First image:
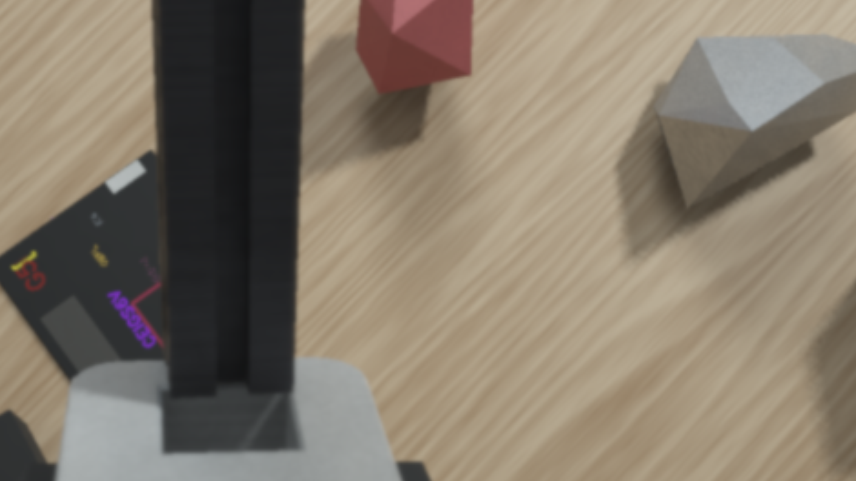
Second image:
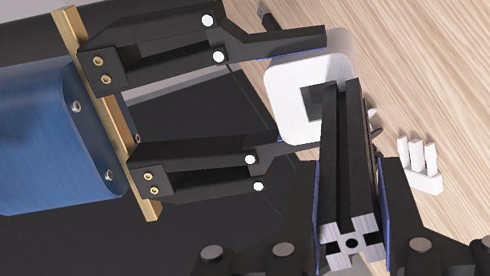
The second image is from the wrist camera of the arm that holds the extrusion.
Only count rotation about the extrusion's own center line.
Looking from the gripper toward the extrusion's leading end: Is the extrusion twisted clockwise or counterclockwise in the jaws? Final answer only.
Counterclockwise
